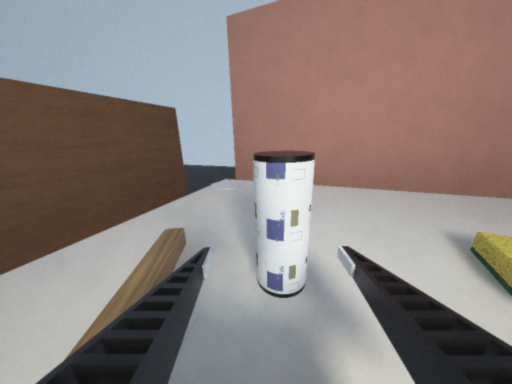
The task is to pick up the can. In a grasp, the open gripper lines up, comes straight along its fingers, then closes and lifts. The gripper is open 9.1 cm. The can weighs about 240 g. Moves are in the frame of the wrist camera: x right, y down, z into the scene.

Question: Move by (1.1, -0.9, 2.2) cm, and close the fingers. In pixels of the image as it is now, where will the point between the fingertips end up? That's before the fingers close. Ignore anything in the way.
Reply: (284, 233)

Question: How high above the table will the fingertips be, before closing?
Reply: 6.8 cm

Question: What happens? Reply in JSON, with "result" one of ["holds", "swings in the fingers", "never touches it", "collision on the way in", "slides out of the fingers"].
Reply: {"result": "slides out of the fingers"}

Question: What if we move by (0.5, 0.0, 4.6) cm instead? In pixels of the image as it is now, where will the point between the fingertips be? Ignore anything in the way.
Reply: (275, 236)

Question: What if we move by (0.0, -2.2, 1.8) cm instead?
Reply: (272, 218)

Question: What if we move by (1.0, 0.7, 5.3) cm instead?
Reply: (279, 241)

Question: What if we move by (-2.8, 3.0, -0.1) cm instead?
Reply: (237, 293)

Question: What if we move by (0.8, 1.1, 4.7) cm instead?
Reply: (278, 246)

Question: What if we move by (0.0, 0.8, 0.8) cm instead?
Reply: (274, 257)

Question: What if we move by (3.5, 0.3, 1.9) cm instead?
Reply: (314, 247)
